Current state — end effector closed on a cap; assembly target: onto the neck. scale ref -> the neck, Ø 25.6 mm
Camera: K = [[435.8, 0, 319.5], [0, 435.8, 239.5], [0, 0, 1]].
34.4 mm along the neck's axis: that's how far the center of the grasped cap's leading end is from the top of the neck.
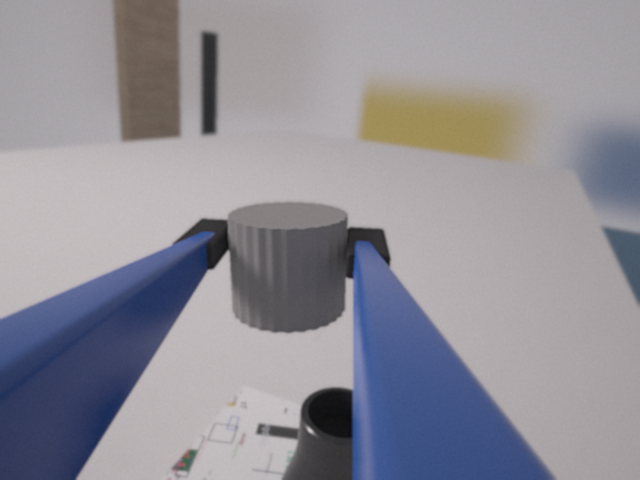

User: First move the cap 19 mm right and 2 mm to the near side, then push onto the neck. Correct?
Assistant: No. Tilt the cap's top 5° right and 3° to the near side, pivoting on its bottom. Then make that move, and guide it straight on.
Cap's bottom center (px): [289, 305]
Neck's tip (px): [341, 412]
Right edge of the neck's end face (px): [380, 417]
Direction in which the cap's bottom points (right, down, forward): [-0.01, 0.96, 0.29]
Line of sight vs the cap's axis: 65°
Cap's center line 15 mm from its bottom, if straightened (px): [292, 258]
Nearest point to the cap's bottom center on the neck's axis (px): [354, 315]
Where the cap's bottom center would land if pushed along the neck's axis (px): [282, 402]
